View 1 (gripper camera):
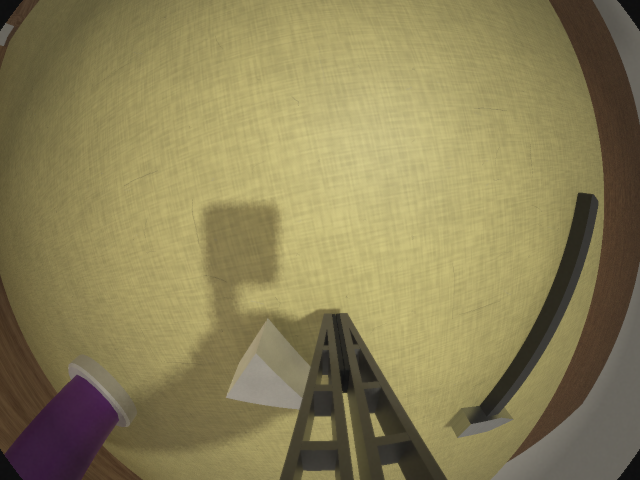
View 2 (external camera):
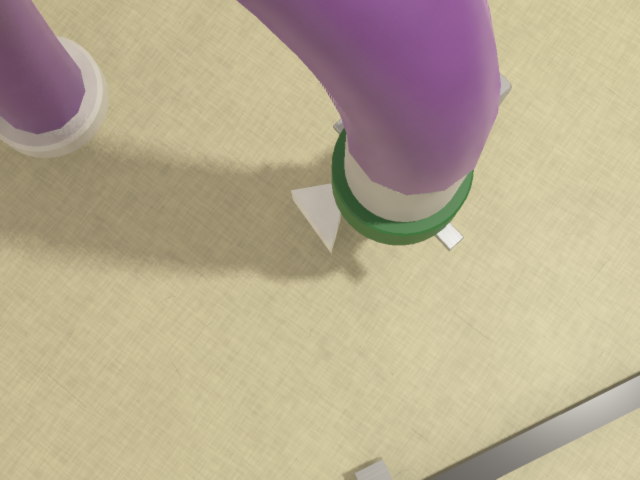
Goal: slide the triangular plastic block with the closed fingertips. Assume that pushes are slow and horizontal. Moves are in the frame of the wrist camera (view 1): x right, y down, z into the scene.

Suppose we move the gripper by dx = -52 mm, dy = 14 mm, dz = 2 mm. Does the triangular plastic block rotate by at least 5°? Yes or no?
Yes
